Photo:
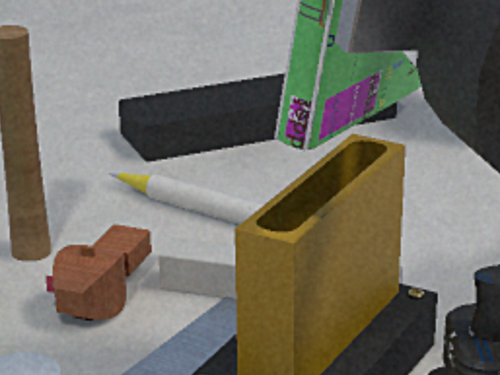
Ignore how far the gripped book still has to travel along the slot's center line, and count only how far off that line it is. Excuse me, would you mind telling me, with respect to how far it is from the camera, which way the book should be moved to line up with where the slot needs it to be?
Farther from the camera
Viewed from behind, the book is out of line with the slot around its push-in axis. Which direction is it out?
Clockwise
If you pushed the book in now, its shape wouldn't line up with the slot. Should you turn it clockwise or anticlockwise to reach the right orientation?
Turn it anticlockwise.
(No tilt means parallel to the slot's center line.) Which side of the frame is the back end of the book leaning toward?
Right
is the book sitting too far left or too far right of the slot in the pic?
too far right
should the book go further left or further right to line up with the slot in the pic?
further left
